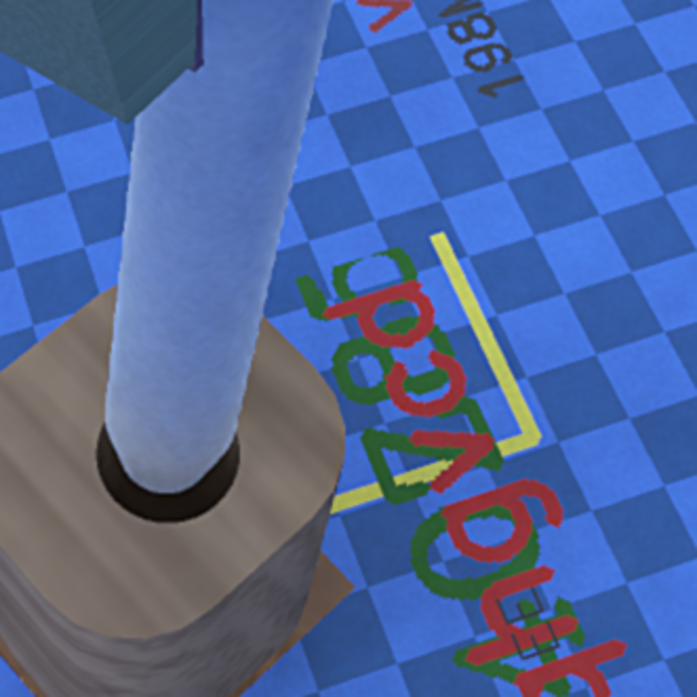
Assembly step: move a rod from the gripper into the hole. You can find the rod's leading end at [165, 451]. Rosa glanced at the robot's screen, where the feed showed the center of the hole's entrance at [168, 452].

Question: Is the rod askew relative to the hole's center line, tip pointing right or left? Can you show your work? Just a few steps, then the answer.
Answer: Tip at [165, 451]
50 mm back along its center line: [224, 91]
If it were straight, that would be at [173, 163]
The difference has a component of 49.8 px right
At about 15.91 px/mm, that's 49.8 / 15.91 = 3.1 mm
Its rear end leans asin(3.1 / 50) = 4° that way, so its tip points left
Answer: left
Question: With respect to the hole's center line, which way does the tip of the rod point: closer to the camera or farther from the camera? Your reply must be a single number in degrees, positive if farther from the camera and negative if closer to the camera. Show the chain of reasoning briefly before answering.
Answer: Tip at [165, 451]
50 mm back along its center line: [224, 91]
If it were straight, that would be at [173, 163]
The difference has a component of 77.7 px farther from the camera
At about 13.71 px/mm, that's 77.7 / 13.71 = 5.7 mm
Its rear end leans asin(5.7 / 50) = 7° that way, so its tip points closer to the camera
Answer: -7
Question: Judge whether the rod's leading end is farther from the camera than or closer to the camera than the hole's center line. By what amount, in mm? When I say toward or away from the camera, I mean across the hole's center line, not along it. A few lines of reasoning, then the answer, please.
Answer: Tip at [165, 451], hole at [168, 452]
Gap along the axis ≈ 1.6 mm
Pushed straight in, it lands at [165, 458]
Its miss has a component of 5.5 px closer to the camera
Scale that way ≈ 11.15 px/mm
Offset = 5.5 / 11.15 = 0.5 mm
Answer: 0.5 mm closer
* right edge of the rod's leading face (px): [209, 453]
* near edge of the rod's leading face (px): [164, 492]
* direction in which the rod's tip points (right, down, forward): [-0.11, 0.63, 0.77]
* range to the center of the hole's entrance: 15.8 cm
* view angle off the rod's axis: 27 deg
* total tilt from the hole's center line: 7 deg
